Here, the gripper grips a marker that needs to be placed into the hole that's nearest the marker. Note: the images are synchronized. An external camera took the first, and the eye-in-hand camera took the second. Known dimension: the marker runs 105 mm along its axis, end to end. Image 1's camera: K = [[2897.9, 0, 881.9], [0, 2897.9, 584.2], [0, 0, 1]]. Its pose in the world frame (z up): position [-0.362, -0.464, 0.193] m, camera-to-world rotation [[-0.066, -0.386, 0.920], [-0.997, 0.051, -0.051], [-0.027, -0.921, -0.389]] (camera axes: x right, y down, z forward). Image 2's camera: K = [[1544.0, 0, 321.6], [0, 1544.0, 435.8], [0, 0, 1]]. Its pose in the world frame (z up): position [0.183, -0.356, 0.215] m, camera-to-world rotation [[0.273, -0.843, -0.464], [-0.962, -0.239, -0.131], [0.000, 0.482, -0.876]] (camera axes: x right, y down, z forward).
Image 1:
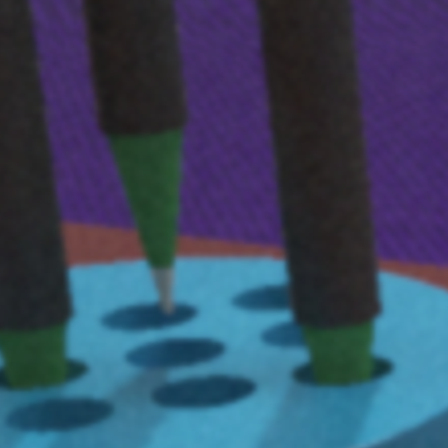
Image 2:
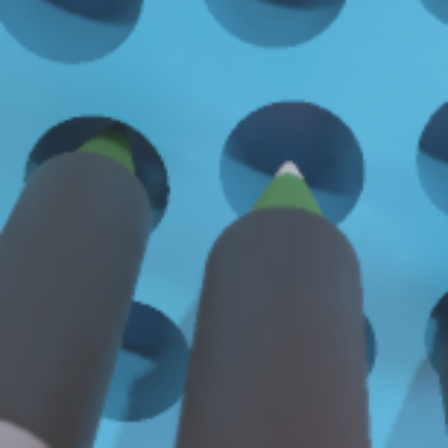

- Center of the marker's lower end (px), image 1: (167, 311)
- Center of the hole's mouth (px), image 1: (175, 352)
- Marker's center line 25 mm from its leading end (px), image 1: (149, 170)
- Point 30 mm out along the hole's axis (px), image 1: (154, 183)
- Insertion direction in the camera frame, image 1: [0.03, 0.92, 0.39]
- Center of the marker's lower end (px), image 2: (289, 168)
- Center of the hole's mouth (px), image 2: (292, 171)
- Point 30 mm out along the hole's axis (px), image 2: (287, 269)
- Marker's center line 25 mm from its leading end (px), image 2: (284, 250)
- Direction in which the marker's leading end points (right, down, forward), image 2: [0.00, -0.48, 0.88]
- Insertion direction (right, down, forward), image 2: [0.00, -0.48, 0.88]
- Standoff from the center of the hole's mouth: 6.7 mm
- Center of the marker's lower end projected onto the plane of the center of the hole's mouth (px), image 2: (290, 149)
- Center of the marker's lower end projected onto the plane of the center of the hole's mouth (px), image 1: (172, 348)

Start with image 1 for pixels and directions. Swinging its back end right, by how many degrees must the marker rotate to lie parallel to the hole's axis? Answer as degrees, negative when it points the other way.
0

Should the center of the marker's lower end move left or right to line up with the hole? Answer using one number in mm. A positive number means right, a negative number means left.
+0.4

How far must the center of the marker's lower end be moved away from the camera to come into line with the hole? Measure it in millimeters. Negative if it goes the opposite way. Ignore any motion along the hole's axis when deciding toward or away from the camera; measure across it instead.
-2.7
